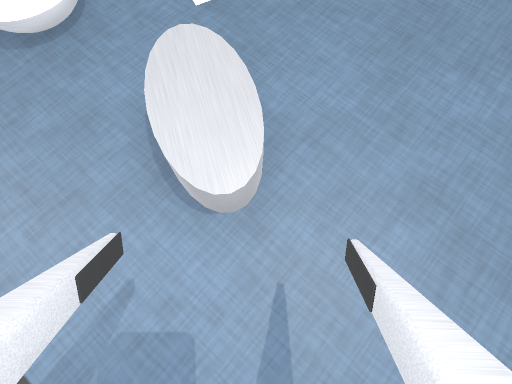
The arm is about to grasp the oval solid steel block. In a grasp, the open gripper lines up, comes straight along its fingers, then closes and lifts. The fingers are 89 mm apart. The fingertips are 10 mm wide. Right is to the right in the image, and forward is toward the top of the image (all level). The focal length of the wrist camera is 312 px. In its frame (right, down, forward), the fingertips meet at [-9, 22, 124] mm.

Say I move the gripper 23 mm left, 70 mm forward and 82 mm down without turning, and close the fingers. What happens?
It slips out of the fingers as they lift.

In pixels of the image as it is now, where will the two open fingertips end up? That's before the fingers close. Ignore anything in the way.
[150, 172] and [273, 175]

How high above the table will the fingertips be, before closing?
15 mm
